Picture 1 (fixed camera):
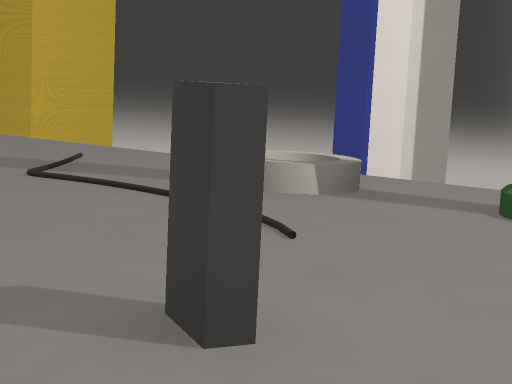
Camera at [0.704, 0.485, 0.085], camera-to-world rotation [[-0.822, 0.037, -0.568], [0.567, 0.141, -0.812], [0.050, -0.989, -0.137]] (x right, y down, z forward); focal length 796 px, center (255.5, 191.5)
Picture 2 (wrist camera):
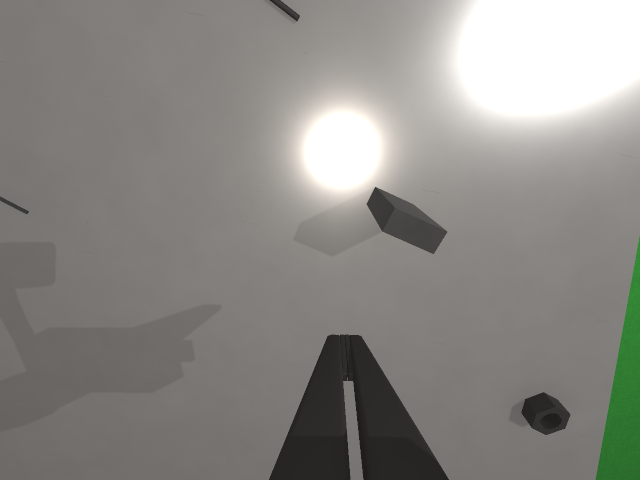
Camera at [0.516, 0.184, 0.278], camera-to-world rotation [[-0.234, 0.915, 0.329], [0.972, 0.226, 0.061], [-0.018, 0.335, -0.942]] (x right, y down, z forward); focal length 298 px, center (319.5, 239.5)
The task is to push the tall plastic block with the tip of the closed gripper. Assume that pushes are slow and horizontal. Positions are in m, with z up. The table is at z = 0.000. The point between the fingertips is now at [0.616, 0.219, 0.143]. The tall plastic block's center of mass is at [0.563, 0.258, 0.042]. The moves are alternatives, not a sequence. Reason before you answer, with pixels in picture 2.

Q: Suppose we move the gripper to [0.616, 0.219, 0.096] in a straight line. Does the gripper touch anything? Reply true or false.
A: Path of the gripper's tip: [344, 337] to [340, 294]
Height above the table: 0.143 m to 0.096 m
Nothing is in the way.
Answer: false

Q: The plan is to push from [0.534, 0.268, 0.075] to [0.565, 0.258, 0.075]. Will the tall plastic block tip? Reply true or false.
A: Center of mass: [400, 215]
Path: [439, 191] to [409, 230]
The push is 0.075 m up, and the edge of the base is 0.009 m past the center of mass.
Tipping takes table friction over about 0.1, and most tables have more.
Answer: true
